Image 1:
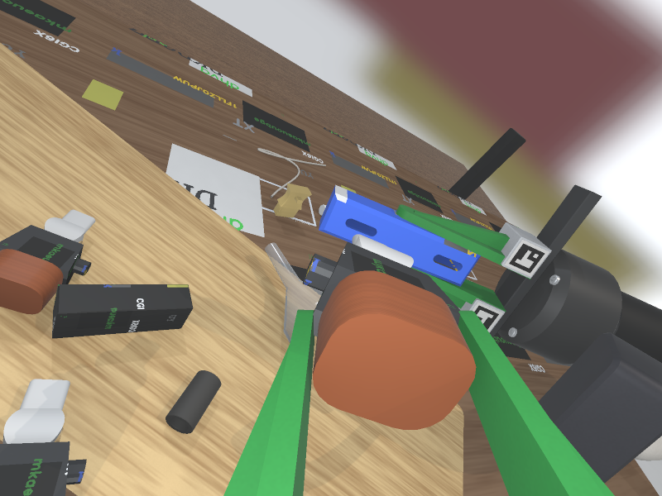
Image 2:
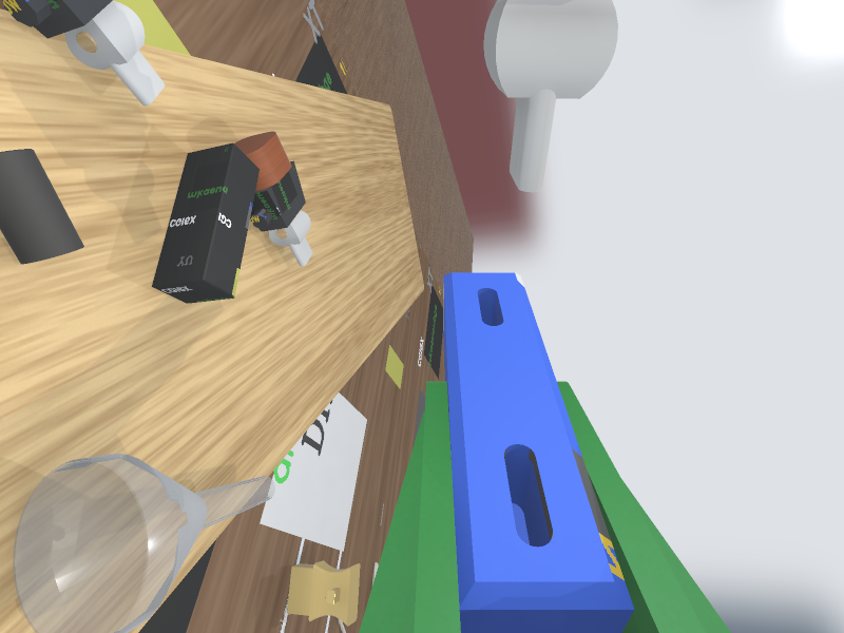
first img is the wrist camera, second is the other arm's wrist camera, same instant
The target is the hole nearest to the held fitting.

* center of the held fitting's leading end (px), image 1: x=370, y=244
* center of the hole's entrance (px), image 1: x=361, y=227
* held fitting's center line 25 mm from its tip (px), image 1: x=375, y=272
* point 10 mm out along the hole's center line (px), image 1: x=362, y=235
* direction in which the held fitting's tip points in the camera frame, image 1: [0.02, -0.39, 0.92]
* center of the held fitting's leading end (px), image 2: x=524, y=180
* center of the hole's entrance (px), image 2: x=489, y=305
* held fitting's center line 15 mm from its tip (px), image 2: x=535, y=95
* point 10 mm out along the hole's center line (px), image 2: x=493, y=267
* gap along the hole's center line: 29.4 mm
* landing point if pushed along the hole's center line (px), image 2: x=510, y=306
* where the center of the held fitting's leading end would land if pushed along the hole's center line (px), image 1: x=365, y=219

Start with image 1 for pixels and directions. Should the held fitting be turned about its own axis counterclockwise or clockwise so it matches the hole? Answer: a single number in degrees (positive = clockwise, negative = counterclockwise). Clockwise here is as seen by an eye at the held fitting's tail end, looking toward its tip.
0

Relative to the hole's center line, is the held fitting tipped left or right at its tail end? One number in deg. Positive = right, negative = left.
0

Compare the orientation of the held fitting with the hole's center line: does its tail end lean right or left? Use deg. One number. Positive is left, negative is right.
0

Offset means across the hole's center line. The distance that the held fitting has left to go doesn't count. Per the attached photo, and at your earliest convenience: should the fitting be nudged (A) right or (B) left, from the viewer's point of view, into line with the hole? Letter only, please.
B

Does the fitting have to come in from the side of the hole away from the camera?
No

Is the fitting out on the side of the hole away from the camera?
No

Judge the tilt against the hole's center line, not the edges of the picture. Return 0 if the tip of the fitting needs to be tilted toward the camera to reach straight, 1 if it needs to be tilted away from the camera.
0

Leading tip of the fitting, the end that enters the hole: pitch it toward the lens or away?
Toward the lens

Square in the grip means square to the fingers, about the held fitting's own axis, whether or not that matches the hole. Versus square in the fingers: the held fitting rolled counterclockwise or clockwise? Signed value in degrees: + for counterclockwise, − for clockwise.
-23
